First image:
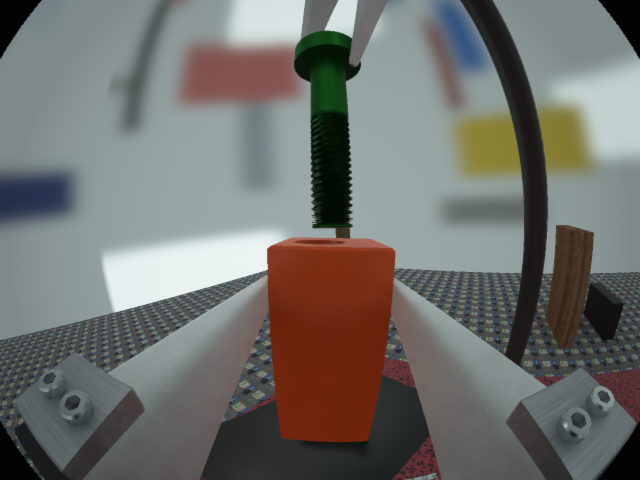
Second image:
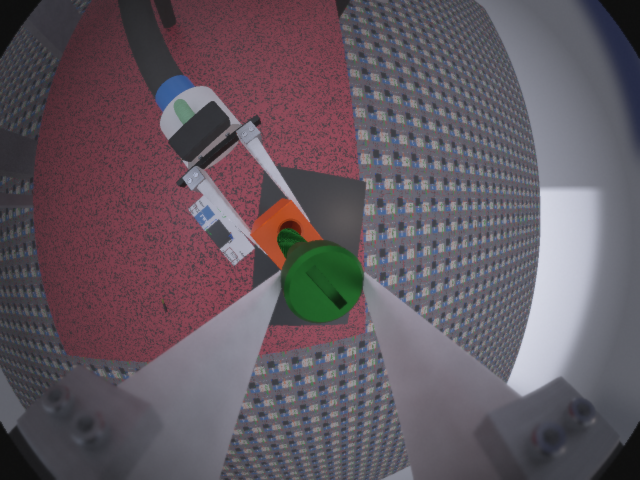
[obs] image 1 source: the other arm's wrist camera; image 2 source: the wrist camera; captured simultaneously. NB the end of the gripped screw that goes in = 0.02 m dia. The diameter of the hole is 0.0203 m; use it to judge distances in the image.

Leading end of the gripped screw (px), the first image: [332, 227]
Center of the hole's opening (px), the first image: [319, 241]
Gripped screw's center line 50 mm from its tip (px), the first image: [329, 128]
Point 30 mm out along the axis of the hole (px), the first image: [320, 177]
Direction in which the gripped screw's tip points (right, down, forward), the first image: [0.02, 1.00, 0.03]
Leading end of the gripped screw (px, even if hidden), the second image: [287, 238]
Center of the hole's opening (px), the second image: [290, 231]
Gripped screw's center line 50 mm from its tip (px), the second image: [299, 254]
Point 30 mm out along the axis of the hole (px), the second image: [295, 238]
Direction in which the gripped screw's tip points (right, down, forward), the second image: [-0.30, -0.21, 0.93]
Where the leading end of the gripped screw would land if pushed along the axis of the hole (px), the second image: [286, 237]
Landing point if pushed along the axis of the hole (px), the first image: [332, 241]
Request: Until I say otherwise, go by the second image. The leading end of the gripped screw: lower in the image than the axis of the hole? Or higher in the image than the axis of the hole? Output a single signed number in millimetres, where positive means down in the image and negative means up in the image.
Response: +4.9
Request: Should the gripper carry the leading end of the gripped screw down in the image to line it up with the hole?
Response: No
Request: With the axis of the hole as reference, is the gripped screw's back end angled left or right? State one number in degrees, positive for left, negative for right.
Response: -3
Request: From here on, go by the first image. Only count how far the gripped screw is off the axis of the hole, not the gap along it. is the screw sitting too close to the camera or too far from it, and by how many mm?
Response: too far from the camera, 1.6 mm
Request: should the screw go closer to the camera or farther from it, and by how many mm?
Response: closer to the camera, 1.6 mm
